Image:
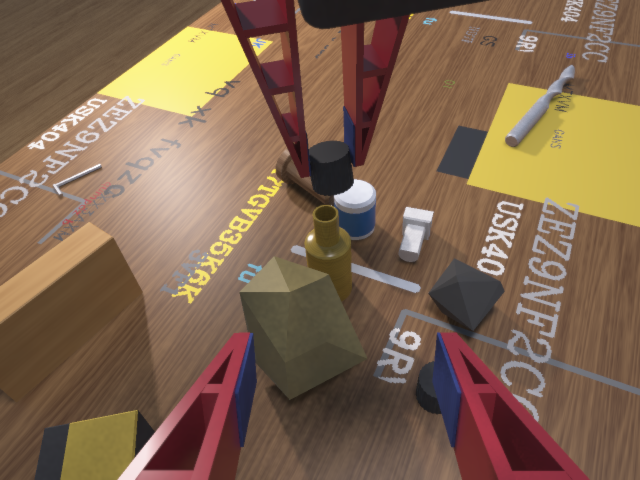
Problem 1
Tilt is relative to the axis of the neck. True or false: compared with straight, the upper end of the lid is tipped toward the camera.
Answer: False

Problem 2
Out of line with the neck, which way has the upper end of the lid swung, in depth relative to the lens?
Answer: Away from the lens

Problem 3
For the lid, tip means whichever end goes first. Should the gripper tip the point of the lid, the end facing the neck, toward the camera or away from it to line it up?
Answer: Away from it

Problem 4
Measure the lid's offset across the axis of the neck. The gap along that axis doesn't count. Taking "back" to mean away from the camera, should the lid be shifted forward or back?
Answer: back

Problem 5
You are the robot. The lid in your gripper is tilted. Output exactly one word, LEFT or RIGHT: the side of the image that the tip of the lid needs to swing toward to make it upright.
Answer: LEFT

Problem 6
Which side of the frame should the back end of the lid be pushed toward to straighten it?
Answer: Right

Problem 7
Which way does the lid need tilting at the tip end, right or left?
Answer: Left

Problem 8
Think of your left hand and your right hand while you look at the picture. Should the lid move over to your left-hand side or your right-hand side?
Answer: It should move over to the left-hand side.

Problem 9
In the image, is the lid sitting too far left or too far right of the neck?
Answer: Right

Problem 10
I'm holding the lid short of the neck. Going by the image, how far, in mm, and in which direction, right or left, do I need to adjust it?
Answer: 4.8 mm, left
